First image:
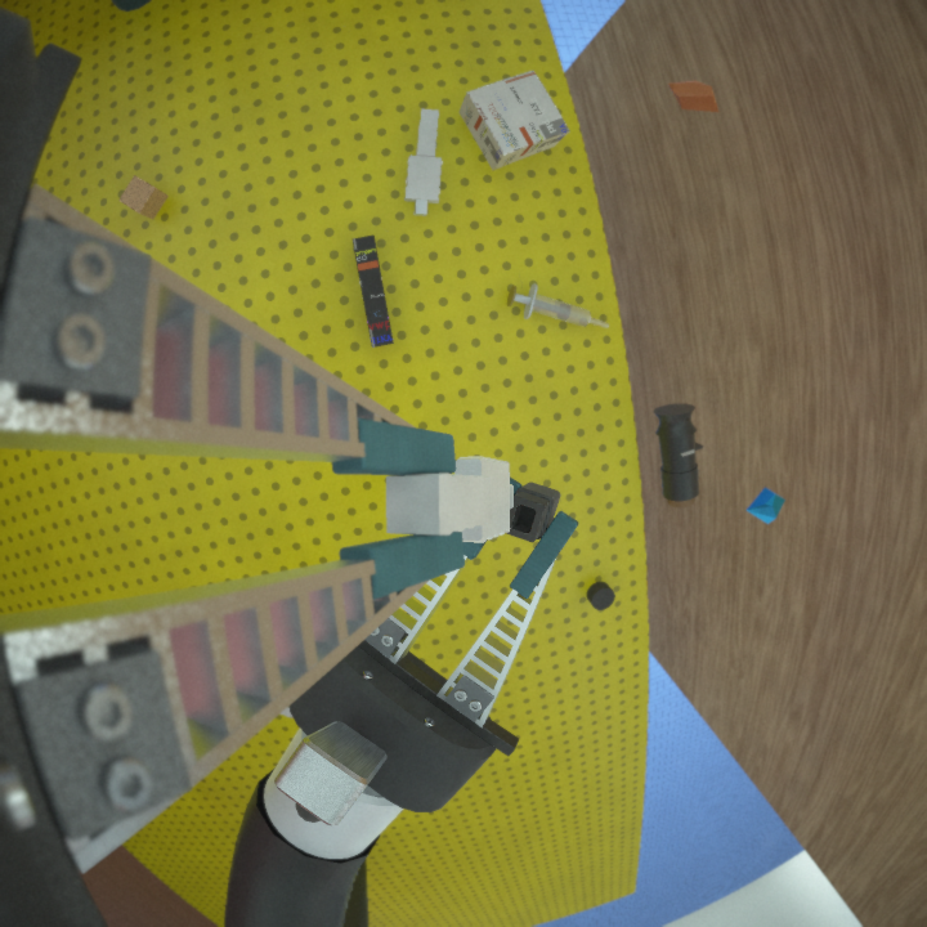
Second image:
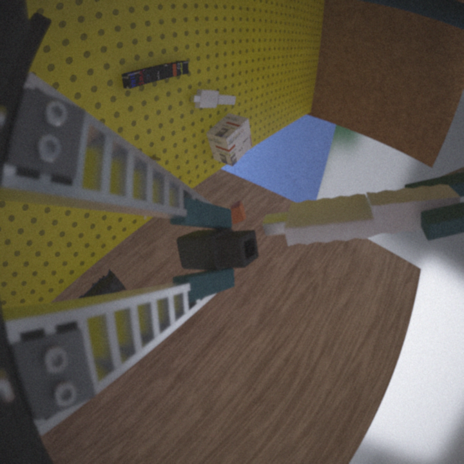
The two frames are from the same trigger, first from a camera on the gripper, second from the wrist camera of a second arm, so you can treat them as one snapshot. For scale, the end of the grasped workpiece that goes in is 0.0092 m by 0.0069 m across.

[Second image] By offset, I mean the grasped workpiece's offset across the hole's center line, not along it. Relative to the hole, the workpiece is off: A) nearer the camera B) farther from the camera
B
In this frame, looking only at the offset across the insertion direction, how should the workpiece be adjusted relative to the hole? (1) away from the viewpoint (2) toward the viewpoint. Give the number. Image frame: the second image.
2
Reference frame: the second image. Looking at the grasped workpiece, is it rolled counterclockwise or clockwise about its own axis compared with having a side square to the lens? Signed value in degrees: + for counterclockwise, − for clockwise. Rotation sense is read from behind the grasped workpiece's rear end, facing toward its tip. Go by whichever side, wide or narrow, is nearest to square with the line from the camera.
28
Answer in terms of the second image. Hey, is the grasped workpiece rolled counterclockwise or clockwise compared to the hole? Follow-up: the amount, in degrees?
counterclockwise, 19°
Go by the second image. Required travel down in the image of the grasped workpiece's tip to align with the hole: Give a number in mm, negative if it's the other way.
9.8
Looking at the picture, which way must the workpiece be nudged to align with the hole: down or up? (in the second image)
Down
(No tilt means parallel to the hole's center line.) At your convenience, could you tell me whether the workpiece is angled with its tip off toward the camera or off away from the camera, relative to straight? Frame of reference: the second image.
Toward
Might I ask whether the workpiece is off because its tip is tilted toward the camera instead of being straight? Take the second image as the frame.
Yes
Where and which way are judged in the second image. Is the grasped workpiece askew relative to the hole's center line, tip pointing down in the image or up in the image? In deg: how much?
down, 3°
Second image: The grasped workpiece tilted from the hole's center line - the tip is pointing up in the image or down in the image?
down
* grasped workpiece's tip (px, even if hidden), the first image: [505, 496]
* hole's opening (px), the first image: [523, 519]
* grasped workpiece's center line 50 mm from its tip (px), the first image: [463, 500]
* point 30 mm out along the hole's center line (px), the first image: [504, 535]
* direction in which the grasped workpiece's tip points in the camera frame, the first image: [0.31, 0.04, 0.95]
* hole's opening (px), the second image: [250, 248]
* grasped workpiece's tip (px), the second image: [265, 225]
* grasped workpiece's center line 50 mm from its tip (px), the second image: [380, 212]
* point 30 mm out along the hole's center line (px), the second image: [319, 246]
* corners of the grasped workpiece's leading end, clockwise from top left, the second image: [266, 213], [269, 226], [265, 236], [262, 223]
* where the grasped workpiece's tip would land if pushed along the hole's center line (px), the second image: [254, 225]
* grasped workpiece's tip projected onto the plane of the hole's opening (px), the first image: [508, 494]
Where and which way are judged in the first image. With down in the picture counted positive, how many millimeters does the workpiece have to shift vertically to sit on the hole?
9.3 mm
